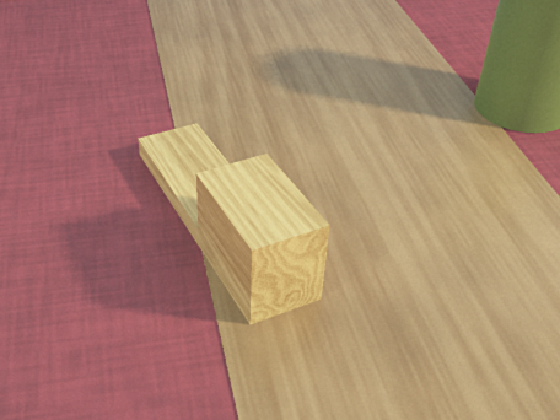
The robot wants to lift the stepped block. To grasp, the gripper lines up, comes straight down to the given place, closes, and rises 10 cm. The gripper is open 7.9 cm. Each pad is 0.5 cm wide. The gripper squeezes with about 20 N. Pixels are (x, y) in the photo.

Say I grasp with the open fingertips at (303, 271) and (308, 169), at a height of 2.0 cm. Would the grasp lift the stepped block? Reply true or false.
false
